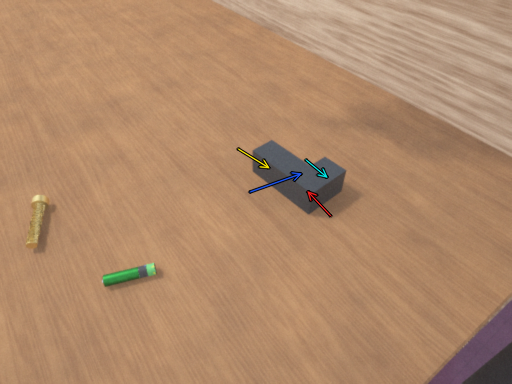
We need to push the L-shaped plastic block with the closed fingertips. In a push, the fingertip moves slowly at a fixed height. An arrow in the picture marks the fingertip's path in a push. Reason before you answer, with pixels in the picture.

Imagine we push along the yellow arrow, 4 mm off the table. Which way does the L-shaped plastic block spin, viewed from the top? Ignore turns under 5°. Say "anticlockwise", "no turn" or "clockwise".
Center of mass: [296, 176]
Path: [238, 149] to [268, 167]
Looking along the push, its line passes 1 mm right of the center of mass.
That leaves almost no lever to turn it.
Answer: no turn
